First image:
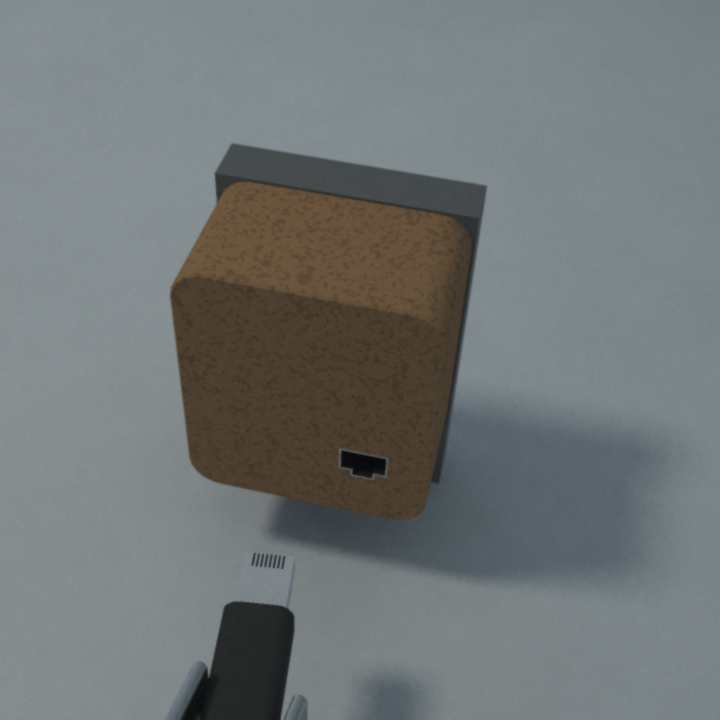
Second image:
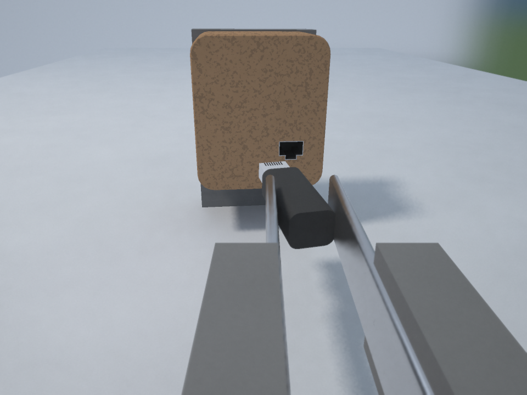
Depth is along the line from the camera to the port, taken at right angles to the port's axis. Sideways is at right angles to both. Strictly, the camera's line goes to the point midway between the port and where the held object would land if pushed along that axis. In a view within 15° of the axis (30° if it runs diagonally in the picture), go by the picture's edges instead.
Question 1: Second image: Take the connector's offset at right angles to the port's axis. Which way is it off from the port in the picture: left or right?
Left
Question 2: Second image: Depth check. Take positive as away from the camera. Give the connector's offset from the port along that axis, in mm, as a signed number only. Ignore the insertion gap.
-8.1
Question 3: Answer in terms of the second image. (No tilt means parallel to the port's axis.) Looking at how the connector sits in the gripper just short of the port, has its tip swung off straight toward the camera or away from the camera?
Its tip has swung 5° toward the camera.
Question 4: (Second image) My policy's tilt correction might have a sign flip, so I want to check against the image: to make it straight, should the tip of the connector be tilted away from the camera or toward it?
The tip should be tilted away from the camera.
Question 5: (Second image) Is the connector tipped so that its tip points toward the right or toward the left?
Its tip points toward the left.
